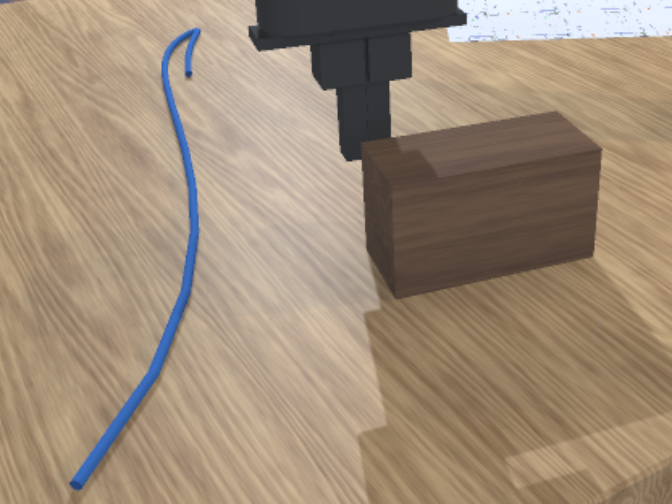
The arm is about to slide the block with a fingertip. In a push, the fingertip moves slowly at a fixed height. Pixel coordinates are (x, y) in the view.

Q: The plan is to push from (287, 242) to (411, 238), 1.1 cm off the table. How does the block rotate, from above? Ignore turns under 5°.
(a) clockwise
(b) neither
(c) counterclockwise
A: b
